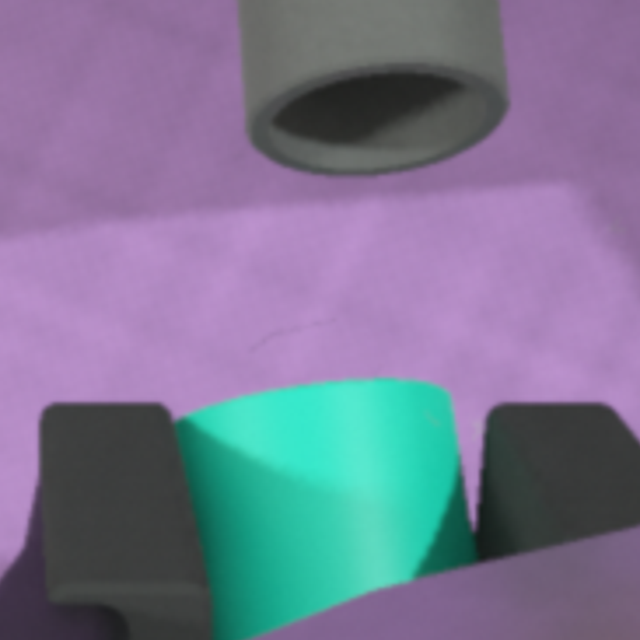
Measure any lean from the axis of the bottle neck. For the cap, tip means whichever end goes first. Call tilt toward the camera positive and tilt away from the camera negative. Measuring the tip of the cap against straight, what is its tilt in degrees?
+6°
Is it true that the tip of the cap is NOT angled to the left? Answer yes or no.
no
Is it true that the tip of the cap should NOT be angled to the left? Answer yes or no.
yes
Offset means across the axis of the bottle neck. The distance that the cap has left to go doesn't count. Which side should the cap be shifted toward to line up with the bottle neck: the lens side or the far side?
the lens side
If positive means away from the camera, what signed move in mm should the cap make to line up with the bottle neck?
-28 mm
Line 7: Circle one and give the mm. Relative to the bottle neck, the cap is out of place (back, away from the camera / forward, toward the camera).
Back, away from the camera, 28 mm
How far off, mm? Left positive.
6 mm
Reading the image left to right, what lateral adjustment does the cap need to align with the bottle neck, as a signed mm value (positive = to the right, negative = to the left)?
+6 mm
